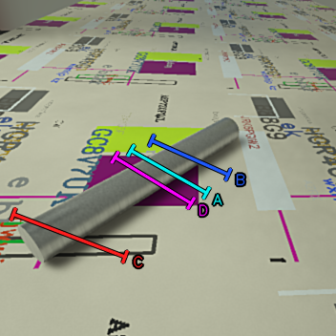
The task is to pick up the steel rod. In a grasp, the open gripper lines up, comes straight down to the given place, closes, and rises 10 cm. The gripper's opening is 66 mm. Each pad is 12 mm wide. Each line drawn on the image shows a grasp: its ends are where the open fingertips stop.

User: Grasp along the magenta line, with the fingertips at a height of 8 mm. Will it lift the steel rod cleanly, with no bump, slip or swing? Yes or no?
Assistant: Yes
